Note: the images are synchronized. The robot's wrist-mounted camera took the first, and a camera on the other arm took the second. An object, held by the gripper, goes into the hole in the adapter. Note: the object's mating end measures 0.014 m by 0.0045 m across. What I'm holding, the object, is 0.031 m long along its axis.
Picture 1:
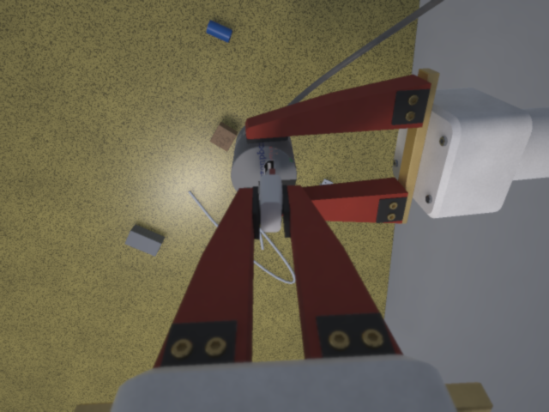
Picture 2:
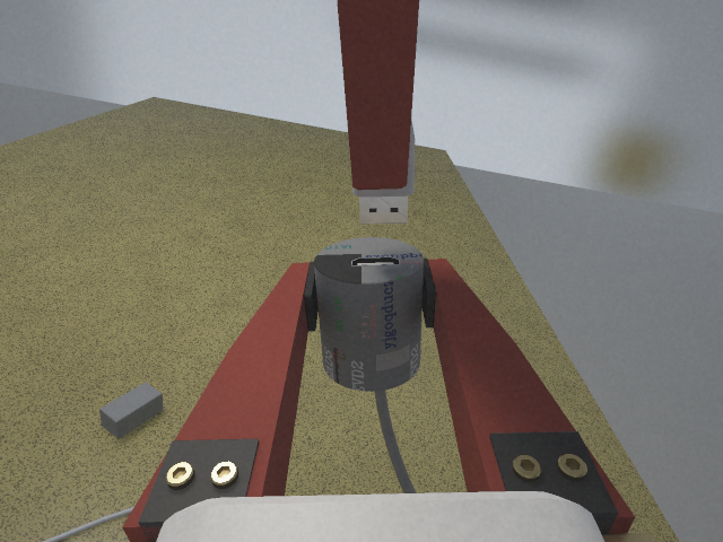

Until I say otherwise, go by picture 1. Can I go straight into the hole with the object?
Not yet. Turn the object 3.2 degrees anticlockwise, as seen from its back end. Move the object 2.8 mm away from the viewer. Then slide it straight in.
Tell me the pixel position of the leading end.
[270, 181]
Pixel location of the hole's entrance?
[269, 173]
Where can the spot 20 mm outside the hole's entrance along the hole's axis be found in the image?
[270, 193]
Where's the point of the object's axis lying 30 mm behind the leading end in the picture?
[271, 216]
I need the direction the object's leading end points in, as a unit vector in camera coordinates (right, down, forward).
[-0.02, -0.55, 0.83]
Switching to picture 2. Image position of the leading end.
[383, 221]
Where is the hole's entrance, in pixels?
[375, 261]
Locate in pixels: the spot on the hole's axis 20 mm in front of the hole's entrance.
[374, 199]
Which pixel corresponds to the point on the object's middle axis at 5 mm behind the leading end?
[383, 205]
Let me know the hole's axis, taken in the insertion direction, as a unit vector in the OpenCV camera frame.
[0.03, 0.89, 0.44]
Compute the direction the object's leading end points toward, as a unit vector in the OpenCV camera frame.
[0.03, 0.90, 0.44]
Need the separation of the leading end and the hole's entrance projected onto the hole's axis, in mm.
13.3 mm
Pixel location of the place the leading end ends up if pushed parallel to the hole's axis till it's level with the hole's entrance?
[384, 261]
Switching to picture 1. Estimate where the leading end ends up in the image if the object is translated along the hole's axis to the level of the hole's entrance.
[269, 168]
